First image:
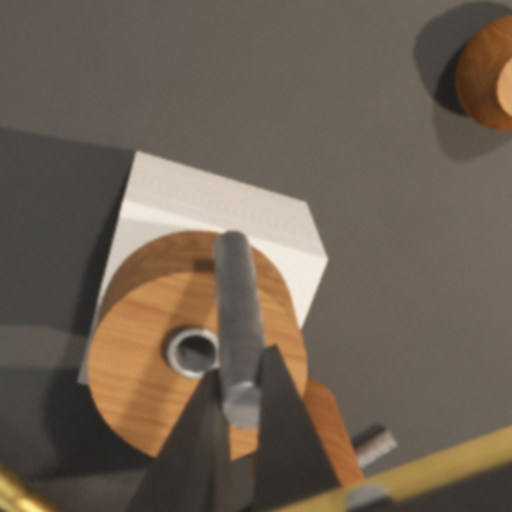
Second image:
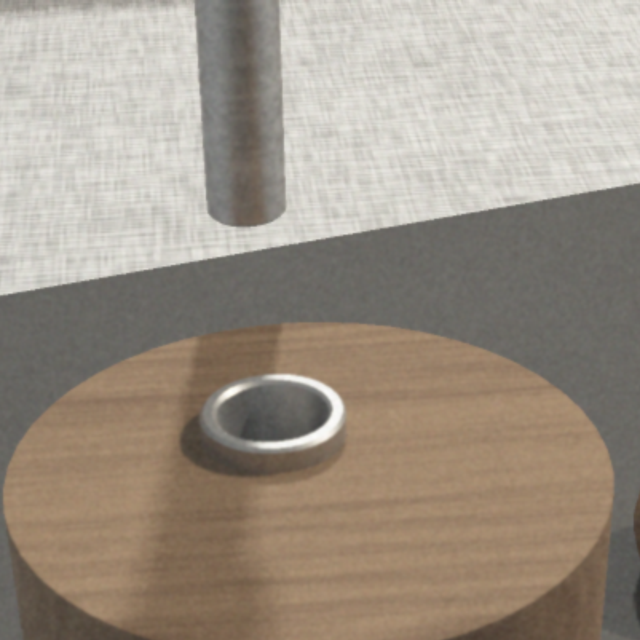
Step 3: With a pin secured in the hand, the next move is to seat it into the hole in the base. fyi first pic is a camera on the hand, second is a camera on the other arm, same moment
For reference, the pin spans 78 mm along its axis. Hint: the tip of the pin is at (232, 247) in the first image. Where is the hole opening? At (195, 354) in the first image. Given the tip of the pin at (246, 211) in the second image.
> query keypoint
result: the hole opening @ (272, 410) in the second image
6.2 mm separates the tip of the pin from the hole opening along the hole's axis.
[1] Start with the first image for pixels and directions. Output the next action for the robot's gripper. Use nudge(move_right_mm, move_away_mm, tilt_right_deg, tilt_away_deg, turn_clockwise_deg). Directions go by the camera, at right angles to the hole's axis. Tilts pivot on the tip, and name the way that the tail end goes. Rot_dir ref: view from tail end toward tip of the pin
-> nudge(-10.7, 33.5, 0, 0, 0)
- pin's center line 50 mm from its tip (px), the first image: (240, 334)
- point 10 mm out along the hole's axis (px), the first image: (195, 372)
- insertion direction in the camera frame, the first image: [-0.05, -0.49, 0.87]
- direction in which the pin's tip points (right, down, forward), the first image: [-0.05, -0.49, 0.87]
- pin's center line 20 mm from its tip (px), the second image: (239, 47)
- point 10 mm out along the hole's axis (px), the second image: (269, 326)
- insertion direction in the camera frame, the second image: [0.04, 0.80, 0.60]
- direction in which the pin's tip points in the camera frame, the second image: [0.04, 0.80, 0.60]
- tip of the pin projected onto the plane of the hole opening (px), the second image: (248, 258)
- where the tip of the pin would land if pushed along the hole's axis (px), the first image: (231, 238)
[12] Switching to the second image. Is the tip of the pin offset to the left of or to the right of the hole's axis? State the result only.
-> left
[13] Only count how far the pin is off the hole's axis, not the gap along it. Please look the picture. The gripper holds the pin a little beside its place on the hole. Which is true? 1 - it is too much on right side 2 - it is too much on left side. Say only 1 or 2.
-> 2
